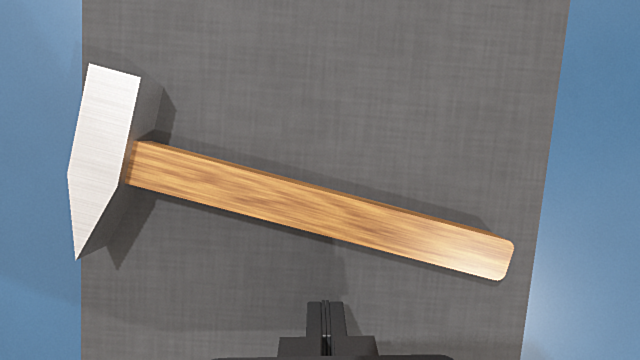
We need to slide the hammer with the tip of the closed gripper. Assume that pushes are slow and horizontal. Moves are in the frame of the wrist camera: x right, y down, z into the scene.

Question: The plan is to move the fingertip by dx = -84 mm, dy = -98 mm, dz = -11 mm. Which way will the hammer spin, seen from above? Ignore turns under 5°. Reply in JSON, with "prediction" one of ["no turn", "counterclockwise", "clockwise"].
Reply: {"prediction": "counterclockwise"}

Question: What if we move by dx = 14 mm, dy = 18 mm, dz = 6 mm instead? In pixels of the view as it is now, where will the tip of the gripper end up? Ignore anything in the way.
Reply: [349, 342]

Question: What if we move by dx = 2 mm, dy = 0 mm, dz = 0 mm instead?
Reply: [328, 314]
